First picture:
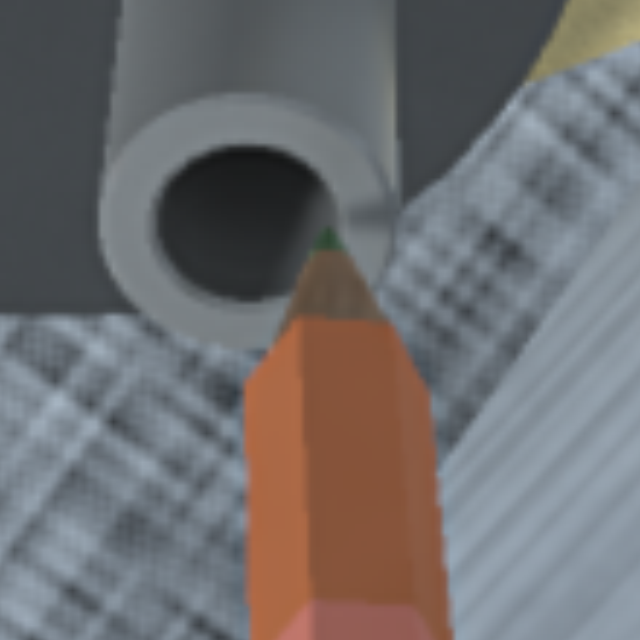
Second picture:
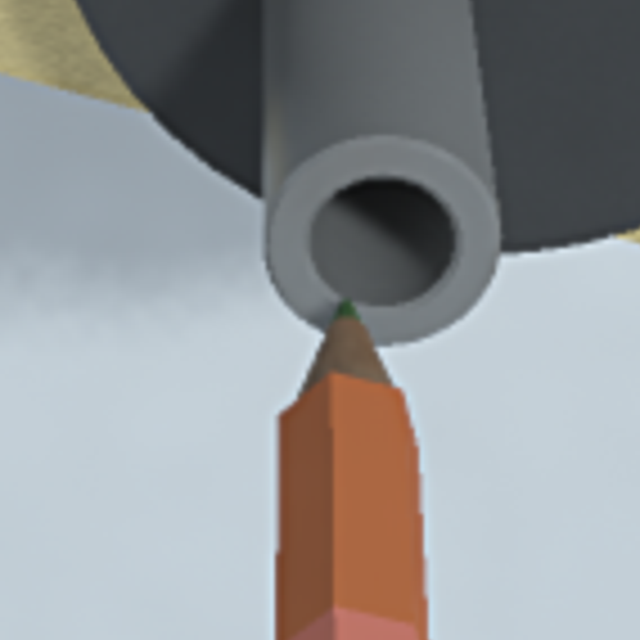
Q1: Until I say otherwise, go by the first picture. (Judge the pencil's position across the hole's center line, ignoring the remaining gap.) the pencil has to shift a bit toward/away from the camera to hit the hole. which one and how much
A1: away, 0.6 mm
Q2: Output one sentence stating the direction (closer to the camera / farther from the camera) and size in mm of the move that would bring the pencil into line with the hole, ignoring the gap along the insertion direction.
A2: Move it 0.6 mm farther from the camera.
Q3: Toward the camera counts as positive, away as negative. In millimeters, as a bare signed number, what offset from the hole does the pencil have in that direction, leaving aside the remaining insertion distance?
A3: 0.6
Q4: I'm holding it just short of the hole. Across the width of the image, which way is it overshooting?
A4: To the right.
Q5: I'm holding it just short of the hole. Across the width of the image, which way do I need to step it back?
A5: To the left.
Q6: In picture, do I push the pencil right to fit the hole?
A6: No
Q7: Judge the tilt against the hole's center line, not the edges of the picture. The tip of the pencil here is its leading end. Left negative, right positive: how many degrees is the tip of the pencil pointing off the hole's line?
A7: -2°
